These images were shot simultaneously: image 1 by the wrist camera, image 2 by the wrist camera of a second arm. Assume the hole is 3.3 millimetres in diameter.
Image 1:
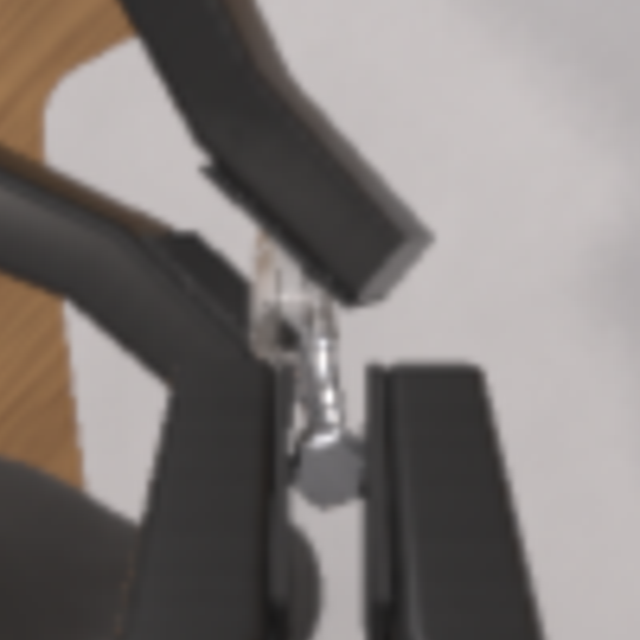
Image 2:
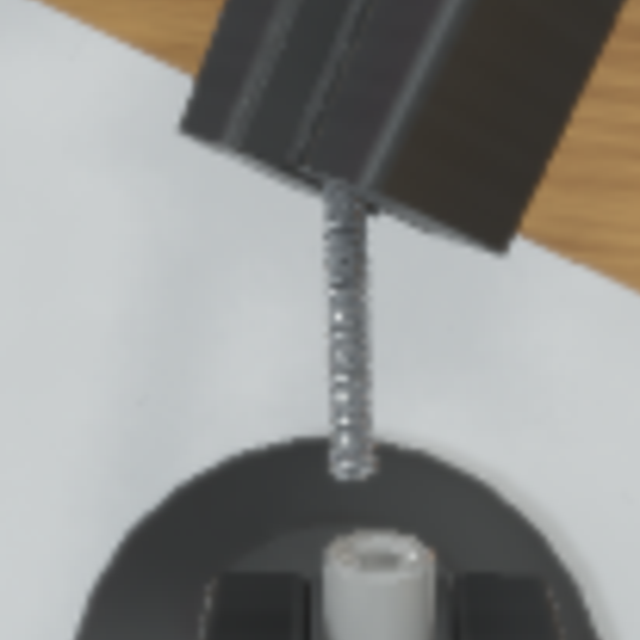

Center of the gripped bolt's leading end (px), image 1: (315, 348)
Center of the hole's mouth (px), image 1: (294, 336)
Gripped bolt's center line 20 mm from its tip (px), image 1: (326, 445)
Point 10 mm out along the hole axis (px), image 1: (296, 382)
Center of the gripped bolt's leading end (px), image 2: (352, 470)
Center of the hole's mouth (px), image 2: (380, 551)
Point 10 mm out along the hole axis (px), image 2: (380, 407)
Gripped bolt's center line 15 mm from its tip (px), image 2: (346, 251)
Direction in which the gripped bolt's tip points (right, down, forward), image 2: [0.03, 0.99, 0.16]
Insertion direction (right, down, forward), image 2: [0.01, 0.99, 0.15]
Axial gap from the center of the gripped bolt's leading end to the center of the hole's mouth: 5 mm
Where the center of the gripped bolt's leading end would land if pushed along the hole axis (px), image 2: (352, 547)
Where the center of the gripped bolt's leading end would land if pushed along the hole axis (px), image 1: (314, 324)
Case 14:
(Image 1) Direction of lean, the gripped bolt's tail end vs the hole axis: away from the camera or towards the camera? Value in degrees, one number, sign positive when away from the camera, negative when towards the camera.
-1
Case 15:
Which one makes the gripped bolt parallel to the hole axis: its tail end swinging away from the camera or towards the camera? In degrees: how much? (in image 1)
Away, 1 deg
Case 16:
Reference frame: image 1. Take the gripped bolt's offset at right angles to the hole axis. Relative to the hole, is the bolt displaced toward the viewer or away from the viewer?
Toward the viewer
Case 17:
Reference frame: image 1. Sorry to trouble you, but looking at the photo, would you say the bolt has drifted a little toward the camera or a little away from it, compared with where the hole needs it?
toward
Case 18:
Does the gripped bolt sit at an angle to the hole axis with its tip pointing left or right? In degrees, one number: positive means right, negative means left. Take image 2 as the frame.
+1
